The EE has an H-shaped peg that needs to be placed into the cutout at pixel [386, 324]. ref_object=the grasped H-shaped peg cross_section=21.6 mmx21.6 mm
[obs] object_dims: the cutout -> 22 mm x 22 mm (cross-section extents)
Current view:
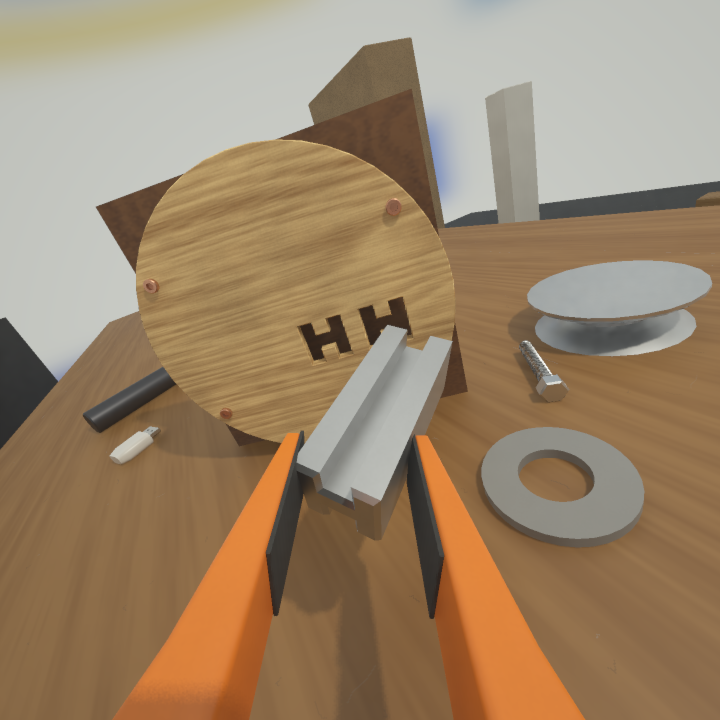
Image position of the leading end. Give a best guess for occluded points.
[417, 355]

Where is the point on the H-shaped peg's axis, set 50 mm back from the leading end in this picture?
[350, 480]

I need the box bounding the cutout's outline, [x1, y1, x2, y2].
[359, 297, 412, 349]

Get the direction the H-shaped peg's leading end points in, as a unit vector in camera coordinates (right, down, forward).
[0.44, -0.63, 0.64]

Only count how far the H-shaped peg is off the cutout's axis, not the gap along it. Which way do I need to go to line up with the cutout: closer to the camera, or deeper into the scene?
Deeper into the scene.

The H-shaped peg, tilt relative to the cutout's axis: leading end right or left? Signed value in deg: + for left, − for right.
-29

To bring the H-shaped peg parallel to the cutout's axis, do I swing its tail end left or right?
Right

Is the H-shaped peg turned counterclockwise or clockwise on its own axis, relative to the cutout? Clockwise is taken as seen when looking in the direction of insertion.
Clockwise

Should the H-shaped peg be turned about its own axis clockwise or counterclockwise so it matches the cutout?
Counterclockwise

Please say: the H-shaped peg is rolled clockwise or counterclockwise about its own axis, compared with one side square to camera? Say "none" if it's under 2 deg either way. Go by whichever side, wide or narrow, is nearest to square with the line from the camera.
Counterclockwise

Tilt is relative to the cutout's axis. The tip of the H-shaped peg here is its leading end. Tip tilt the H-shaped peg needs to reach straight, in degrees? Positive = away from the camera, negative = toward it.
+9°

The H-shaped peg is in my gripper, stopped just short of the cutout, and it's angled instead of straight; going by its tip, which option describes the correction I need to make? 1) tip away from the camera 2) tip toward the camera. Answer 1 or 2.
1
